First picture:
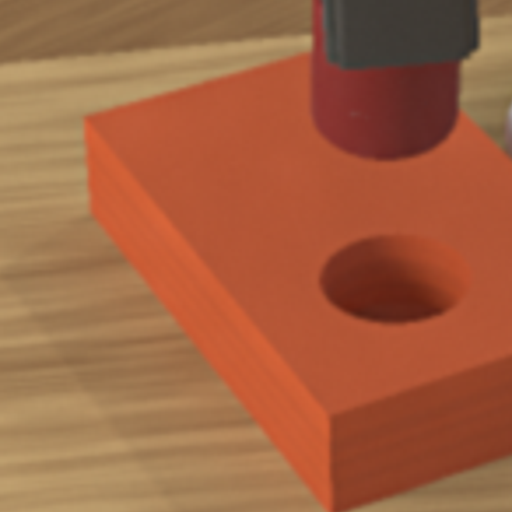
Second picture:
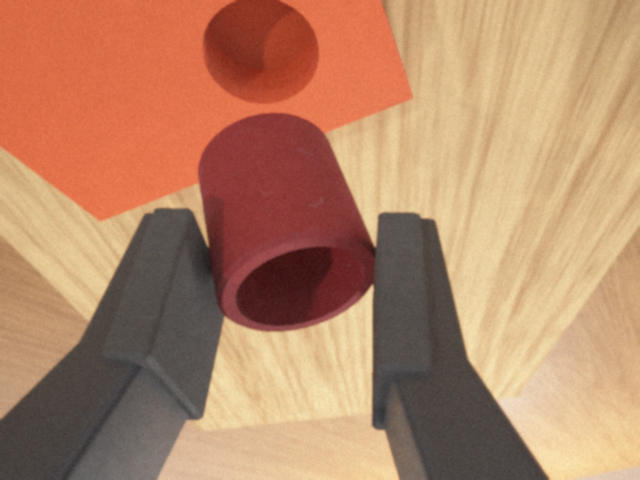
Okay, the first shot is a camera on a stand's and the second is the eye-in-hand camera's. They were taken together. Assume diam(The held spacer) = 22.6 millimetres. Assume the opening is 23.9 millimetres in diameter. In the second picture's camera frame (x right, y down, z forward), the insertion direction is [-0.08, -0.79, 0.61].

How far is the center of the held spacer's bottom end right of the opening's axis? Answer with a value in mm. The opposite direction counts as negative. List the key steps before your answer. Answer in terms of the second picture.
Leading end at (267, 170), opening at (261, 55)
Gap along the axis ≈ 32.5 mm
Pushed straight in, it lands at (266, 60)
Its miss has a component of 5.1 px right
Scale that way ≈ 4.87 px/mm
Offset = 5.1 / 4.87 = 1.0 mm
Final answer: +1.0
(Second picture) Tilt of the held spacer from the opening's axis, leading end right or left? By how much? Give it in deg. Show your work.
Leading end at (267, 170)
20 mm back along its center line: (294, 264)
If it were straight, that would be at (268, 270)
The difference has a component of 25.9 px right
At about 7.13 px/mm, that's 25.9 / 7.13 = 3.6 mm
Its tail end leans asin(3.6 / 20) = 10° that way, so its leading end points left
Final answer: 10 degrees left
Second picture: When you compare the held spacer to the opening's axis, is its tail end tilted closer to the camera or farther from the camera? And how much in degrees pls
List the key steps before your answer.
If it were straight, the held spacer would be seen about 44° from end-on
It's seen about 42° from end-on
Its tail end leans 44 - 42 = 2° closer to the camera, so its leading end points farther from the camera
Final answer: 2 degrees closer
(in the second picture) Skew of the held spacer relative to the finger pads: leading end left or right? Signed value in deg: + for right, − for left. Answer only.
-19
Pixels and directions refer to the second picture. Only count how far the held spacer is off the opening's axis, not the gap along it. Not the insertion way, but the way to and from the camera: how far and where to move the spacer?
1.2 mm closer to the camera
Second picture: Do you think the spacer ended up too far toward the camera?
No
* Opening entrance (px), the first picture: (395, 278)
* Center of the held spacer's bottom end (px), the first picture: (384, 108)
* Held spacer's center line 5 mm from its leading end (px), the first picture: (385, 84)
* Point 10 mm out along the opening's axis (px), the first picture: (394, 226)
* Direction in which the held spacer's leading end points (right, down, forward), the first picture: [-0.04, 0.73, 0.68]
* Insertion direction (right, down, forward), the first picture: [0.00, 0.85, 0.53]
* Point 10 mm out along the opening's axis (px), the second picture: (261, 84)
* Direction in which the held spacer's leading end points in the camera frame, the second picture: [-0.26, -0.75, 0.61]
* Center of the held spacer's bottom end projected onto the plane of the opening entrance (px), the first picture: (387, 282)
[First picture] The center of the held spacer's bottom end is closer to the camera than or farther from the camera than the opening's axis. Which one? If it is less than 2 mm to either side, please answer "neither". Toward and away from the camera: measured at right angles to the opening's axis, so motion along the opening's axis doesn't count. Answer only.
neither
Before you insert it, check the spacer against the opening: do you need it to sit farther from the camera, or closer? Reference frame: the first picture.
Farther
